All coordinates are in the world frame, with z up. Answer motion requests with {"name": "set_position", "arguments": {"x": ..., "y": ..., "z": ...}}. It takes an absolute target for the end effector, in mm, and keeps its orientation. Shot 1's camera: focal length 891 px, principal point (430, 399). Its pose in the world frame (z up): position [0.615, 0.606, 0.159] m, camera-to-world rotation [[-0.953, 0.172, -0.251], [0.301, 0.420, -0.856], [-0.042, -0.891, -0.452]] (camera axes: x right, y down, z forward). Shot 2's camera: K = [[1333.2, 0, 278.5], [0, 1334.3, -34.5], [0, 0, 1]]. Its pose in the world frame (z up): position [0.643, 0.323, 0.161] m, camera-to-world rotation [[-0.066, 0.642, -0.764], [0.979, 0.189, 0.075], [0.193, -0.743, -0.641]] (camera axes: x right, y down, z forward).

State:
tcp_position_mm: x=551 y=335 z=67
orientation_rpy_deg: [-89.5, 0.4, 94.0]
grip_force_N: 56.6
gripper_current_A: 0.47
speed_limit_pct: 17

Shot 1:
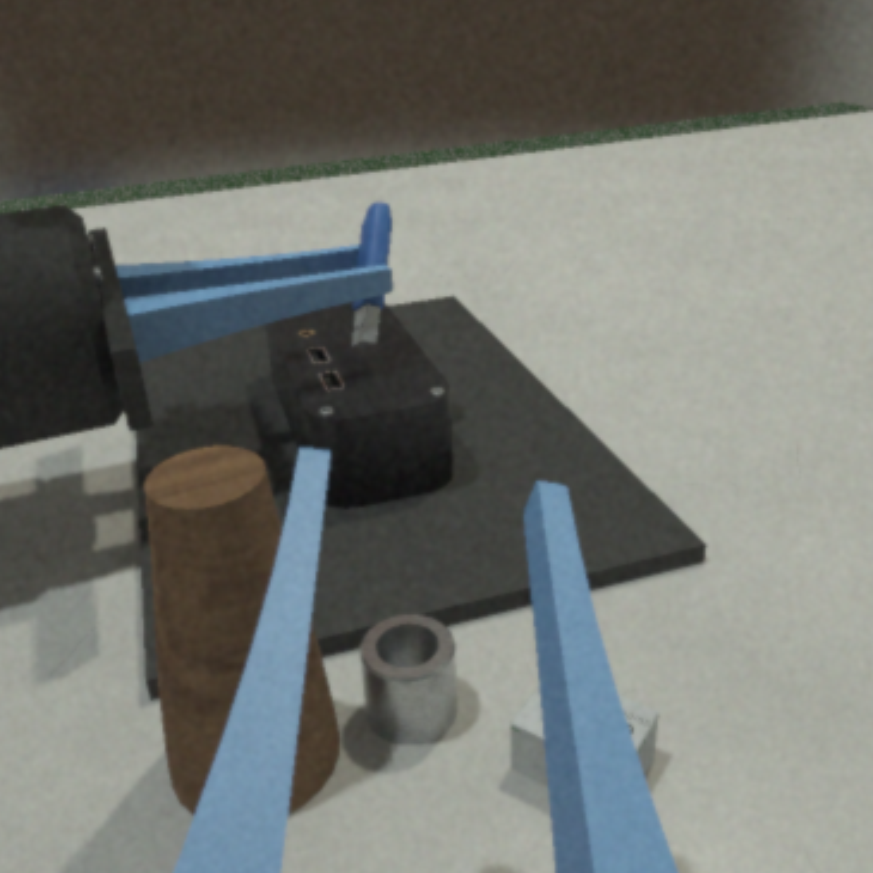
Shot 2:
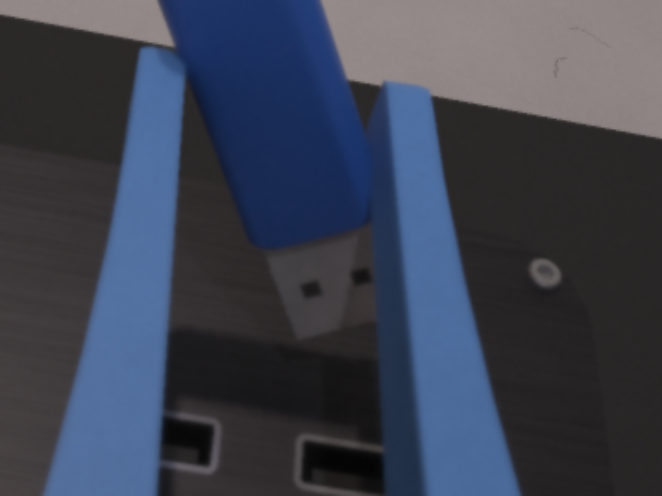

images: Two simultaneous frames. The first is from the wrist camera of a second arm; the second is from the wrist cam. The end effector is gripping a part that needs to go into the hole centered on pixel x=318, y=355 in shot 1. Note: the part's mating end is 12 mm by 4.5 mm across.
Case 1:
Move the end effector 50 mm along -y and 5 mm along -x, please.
{"name": "set_position", "arguments": {"x": 546, "y": 285, "z": 67}}

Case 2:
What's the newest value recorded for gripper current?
0.47 A
